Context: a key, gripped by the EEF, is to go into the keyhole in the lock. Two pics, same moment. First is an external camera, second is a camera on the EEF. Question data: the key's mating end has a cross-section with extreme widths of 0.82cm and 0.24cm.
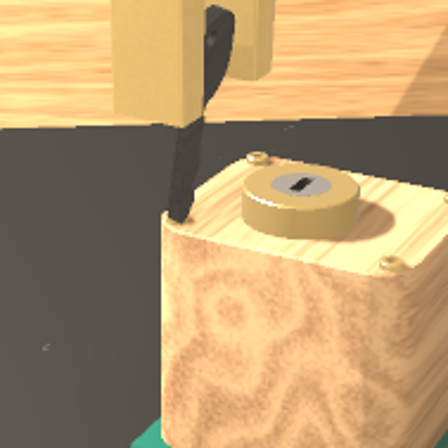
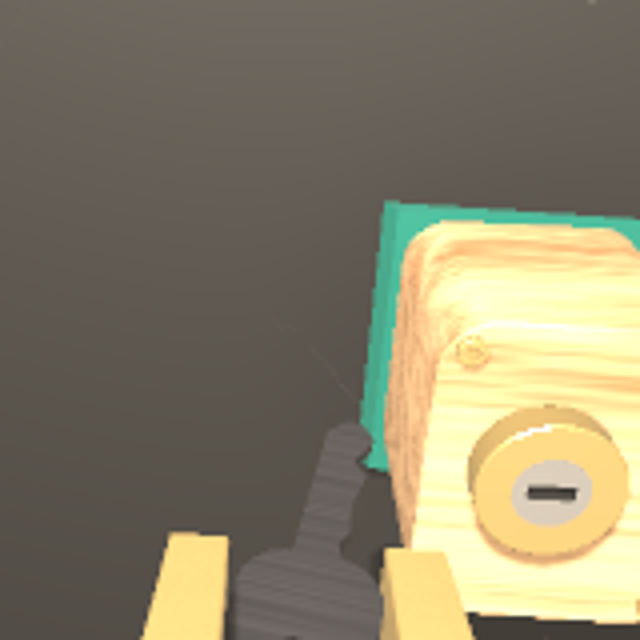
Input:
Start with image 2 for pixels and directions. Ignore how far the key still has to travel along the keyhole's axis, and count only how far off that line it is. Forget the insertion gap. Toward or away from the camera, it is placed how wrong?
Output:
Too much toward the camera
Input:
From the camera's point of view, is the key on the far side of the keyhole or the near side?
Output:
The near side
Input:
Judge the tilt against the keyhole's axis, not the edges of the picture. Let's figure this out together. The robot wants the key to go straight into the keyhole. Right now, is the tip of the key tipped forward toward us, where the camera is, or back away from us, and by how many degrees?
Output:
Forward toward us, 7.7 degrees.
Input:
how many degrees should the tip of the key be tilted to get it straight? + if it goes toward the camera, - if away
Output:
-7.7°
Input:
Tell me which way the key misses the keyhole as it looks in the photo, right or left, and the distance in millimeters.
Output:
Left, 29.5 millimeters
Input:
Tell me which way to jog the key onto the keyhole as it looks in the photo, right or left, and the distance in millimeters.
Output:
Right, 29.5 millimeters
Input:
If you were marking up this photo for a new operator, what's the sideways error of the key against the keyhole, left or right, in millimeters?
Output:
Left, 29.5 mm
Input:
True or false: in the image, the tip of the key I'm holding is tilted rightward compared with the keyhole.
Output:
True
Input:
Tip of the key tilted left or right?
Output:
Right
